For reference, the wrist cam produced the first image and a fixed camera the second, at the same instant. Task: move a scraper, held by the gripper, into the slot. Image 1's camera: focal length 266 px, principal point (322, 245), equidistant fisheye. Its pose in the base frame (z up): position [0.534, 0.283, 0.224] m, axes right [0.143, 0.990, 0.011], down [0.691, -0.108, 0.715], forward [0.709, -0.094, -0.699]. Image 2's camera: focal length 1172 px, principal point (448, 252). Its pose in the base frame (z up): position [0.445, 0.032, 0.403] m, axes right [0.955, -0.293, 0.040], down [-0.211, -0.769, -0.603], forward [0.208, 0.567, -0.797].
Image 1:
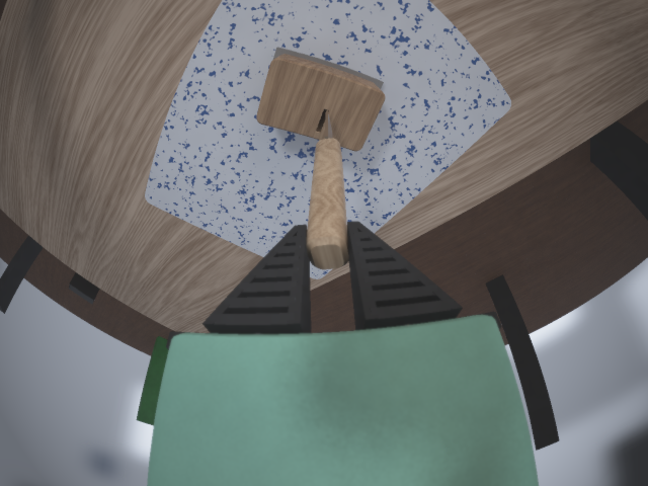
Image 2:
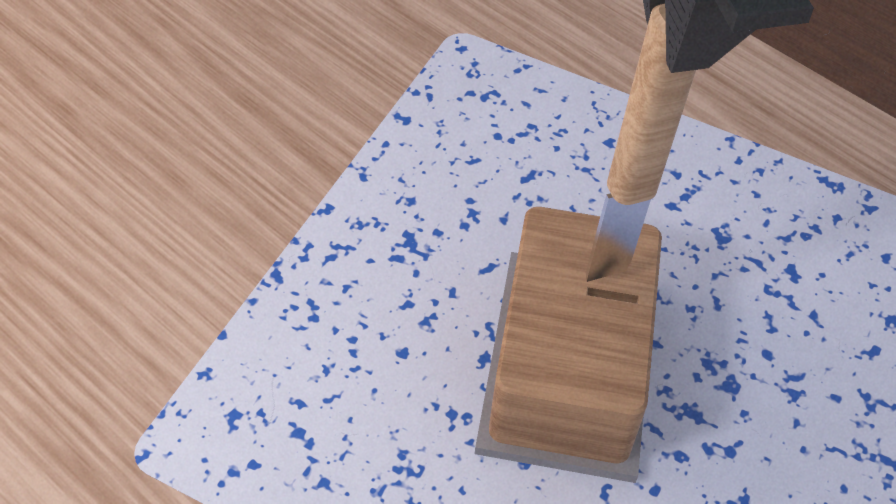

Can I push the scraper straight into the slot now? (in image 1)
No. Turn the scraper 30° clockwise, as seen from its tail end. Shift the scraper 6 mm left and 2 mm to the far side. Then guide it straight in.
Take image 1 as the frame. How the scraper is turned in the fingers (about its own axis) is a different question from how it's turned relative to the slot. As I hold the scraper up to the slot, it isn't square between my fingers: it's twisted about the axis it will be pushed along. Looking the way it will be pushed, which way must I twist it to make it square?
Clockwise
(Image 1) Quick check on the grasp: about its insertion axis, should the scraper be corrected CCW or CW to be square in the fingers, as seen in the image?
CW
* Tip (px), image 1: (329, 120)
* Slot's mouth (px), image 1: (322, 121)
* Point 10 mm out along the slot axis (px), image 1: (322, 125)
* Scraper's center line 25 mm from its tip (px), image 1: (329, 131)
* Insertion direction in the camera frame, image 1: [-0.01, -0.71, 0.70]
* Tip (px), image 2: (606, 275)
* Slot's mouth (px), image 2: (613, 294)
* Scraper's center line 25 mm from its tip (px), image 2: (616, 240)
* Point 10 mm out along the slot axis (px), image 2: (616, 280)
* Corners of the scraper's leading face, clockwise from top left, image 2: (585, 279), (625, 269), (626, 271), (586, 282)
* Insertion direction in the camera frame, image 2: [-0.04, 0.60, 0.80]
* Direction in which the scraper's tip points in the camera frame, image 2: [-0.05, 0.58, 0.82]
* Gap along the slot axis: 6 mm
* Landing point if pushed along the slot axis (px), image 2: (603, 284)
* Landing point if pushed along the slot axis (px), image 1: (329, 118)
